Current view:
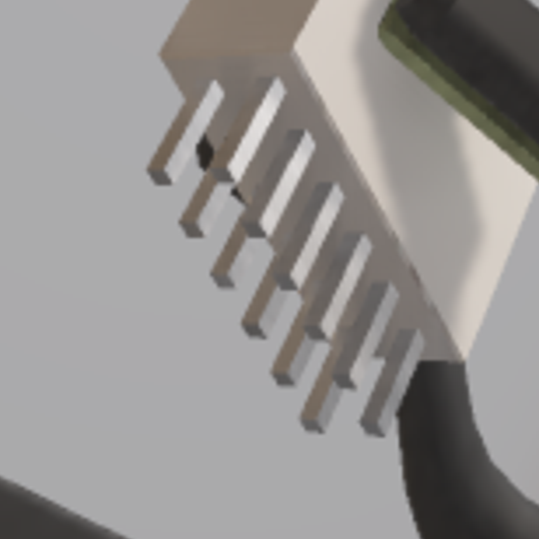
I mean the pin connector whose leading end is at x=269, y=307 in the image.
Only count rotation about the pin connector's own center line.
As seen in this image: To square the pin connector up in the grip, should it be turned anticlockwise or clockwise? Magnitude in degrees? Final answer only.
26.7 deg anticlockwise

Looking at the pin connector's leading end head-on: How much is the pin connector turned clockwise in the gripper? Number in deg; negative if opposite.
+26.7

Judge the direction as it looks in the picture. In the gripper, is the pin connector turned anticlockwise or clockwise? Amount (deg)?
26.7 deg clockwise
